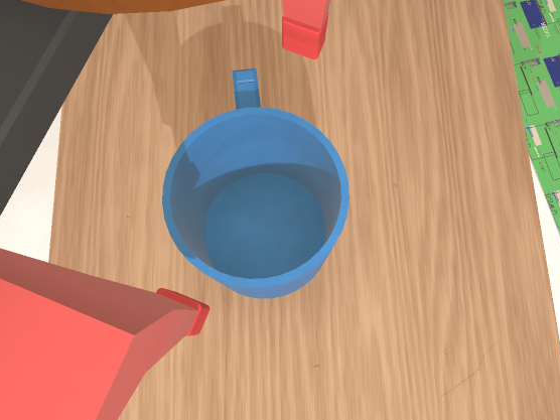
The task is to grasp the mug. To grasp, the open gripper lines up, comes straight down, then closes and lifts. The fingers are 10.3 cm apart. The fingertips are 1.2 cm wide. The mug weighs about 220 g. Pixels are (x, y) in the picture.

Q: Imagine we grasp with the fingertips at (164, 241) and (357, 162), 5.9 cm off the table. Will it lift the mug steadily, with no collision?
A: Yes.
